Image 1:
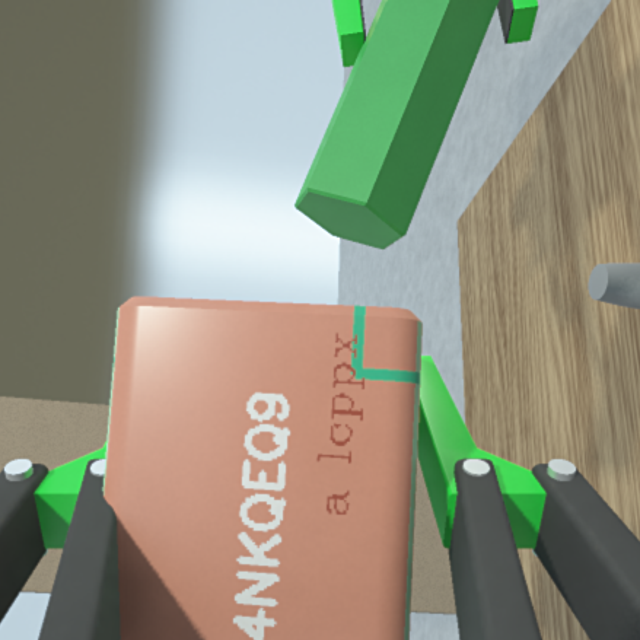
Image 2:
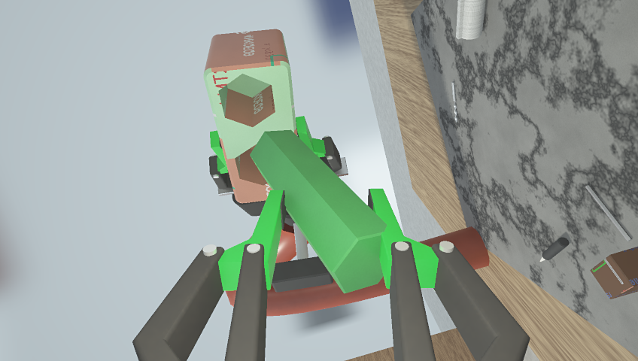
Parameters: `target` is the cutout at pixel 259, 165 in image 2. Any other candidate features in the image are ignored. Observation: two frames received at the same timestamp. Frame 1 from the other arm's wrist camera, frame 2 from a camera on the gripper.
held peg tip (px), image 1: (347, 222)
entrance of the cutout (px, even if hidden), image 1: (273, 327)
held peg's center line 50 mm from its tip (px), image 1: (414, 60)
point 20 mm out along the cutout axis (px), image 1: (278, 235)
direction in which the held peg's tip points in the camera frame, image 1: [-0.38, 0.91, -0.15]
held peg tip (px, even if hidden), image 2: (275, 152)
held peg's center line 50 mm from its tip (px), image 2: (311, 195)
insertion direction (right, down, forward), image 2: [-0.15, -0.63, 0.76]
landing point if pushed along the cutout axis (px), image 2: (272, 123)
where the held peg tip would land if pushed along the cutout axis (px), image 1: (340, 346)
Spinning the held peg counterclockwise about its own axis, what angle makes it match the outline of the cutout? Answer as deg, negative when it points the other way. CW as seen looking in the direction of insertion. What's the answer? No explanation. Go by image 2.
-17
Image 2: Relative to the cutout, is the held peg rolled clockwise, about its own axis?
no
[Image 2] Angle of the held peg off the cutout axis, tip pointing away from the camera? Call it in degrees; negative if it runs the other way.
7
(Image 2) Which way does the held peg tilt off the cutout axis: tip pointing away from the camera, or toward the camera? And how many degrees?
away, 7 degrees
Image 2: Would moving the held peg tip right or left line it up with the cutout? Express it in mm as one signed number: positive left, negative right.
10.7
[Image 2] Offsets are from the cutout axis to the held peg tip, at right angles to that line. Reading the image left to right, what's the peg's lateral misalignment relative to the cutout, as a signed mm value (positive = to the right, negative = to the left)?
+10.7 mm
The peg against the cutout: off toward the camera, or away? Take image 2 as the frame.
toward the camera
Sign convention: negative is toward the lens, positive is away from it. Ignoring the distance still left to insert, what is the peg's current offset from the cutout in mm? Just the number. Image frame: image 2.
-34.6
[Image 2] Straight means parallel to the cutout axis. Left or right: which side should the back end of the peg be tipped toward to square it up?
Left
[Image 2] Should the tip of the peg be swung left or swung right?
It should be swung right.
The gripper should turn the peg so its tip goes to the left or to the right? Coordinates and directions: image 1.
So the tip goes to the right.
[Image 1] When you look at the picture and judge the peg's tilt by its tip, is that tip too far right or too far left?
The tip is too far left.
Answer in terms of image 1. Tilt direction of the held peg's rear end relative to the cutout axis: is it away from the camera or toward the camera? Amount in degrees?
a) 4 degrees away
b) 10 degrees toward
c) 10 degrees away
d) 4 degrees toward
a
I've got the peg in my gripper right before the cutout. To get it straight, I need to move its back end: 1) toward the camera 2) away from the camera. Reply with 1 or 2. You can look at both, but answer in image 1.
1
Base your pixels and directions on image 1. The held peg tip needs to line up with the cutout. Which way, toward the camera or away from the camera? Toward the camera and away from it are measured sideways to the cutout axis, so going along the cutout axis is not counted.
toward
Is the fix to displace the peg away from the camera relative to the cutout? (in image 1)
No
